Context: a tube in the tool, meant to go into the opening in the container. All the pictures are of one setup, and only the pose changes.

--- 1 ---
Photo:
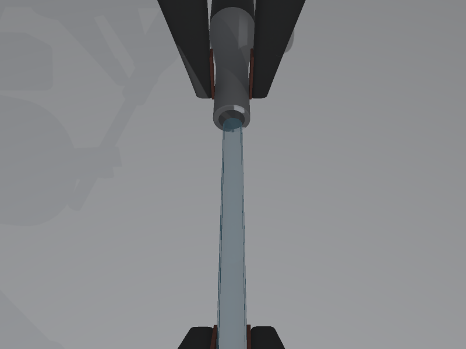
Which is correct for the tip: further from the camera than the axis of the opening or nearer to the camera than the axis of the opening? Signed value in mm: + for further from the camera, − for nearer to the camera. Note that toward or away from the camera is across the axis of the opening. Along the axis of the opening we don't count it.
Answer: 0.0

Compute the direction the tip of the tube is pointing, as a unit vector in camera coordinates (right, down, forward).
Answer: [0.00, -0.80, 0.59]

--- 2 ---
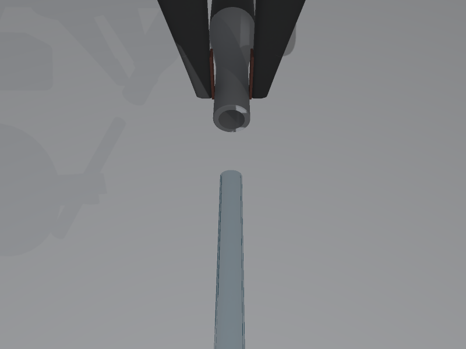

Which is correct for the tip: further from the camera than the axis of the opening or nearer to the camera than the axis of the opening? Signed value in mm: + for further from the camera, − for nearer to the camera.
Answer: 0.0

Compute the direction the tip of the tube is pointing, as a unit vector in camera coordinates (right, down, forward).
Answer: [0.00, -0.80, 0.59]

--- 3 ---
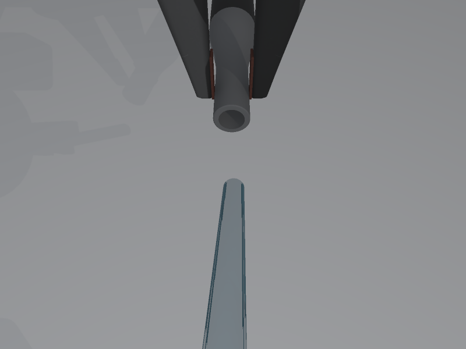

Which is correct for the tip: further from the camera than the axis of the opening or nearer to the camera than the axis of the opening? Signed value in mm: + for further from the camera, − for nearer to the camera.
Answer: 5.7

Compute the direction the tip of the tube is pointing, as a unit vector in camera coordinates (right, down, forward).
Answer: [0.03, -0.39, 0.92]

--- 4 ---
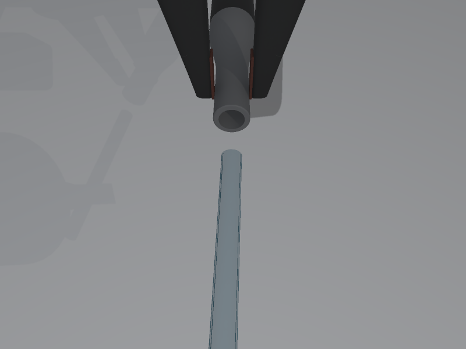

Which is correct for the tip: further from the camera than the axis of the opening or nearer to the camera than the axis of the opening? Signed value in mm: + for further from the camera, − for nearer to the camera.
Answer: 1.6

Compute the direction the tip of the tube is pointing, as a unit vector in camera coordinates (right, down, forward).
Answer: [0.03, -0.85, 0.52]

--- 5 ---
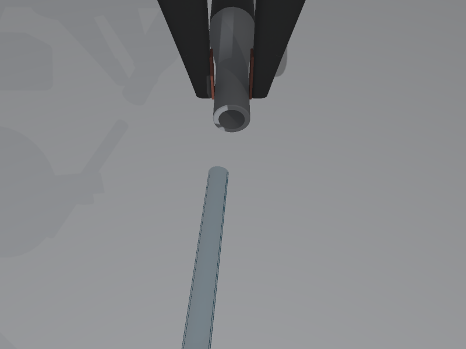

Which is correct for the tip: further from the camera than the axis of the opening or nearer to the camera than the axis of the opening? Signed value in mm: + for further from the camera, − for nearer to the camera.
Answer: 7.4

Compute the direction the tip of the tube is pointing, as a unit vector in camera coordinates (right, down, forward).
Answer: [0.07, -0.79, 0.61]

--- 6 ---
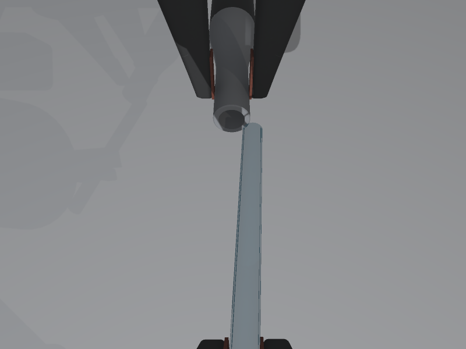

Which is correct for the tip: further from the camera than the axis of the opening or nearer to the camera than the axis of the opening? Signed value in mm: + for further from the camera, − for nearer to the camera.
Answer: -0.2

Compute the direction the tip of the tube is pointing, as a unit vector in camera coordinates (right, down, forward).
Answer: [0.06, -0.81, 0.59]
